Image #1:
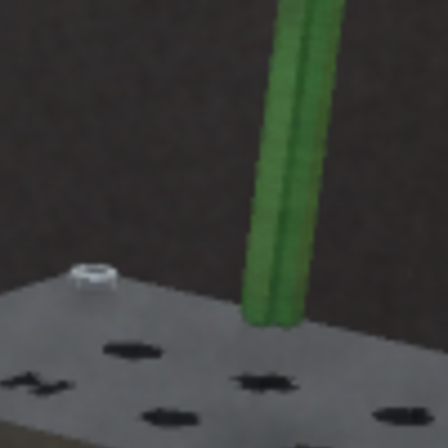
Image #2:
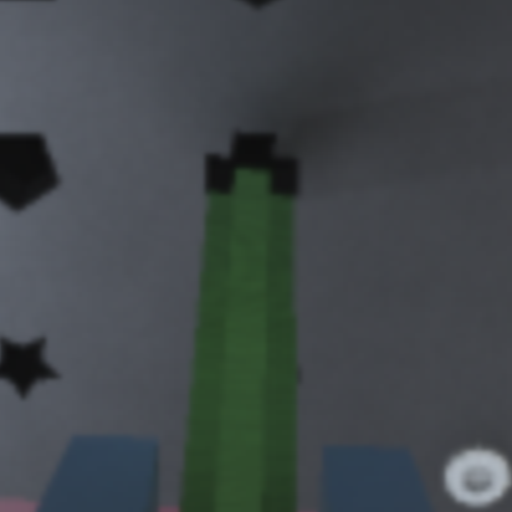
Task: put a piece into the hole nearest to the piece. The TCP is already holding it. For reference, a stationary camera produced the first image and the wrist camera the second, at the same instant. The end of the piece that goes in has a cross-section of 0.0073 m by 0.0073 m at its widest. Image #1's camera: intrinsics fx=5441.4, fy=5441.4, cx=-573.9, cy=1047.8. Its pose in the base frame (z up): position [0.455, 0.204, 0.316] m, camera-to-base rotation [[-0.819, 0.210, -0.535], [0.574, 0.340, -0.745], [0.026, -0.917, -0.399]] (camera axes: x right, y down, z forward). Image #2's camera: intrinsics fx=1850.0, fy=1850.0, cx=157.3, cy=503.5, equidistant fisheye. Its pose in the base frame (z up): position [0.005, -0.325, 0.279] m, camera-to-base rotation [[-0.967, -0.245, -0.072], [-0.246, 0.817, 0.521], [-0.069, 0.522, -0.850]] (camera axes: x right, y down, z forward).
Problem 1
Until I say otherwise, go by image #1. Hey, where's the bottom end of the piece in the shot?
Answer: (270, 321)

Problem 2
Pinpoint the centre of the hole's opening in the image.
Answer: (265, 383)

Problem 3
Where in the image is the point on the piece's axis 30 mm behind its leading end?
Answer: (301, 82)

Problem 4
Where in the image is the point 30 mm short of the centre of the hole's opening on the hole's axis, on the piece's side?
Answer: (287, 145)

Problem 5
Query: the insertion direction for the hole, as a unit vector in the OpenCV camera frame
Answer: [-0.03, 0.92, 0.40]

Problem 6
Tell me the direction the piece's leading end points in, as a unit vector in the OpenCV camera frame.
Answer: [-0.06, 0.91, 0.41]

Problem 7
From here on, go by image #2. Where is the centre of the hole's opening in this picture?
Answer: (252, 176)

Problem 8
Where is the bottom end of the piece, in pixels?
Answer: (250, 207)

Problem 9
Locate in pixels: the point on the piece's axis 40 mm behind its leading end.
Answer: (240, 458)

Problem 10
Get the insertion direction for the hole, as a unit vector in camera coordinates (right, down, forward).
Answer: [0.07, -0.52, 0.85]

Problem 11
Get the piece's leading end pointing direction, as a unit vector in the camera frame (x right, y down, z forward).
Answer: [0.06, -0.55, 0.83]

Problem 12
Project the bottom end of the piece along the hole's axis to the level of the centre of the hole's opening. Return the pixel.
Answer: (252, 174)

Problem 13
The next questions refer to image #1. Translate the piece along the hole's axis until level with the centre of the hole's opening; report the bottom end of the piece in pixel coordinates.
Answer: (264, 383)

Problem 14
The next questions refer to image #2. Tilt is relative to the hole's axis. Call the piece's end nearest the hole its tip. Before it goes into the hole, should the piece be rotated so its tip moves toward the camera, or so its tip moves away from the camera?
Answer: It should be rotated so its tip moves away from the camera.

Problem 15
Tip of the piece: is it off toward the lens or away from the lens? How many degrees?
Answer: Toward the lens, 2°

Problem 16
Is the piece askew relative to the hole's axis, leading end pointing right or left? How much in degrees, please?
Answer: left, 1°

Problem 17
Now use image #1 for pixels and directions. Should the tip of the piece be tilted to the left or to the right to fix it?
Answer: The tip should be tilted to the right.

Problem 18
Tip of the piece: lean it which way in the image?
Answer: Right
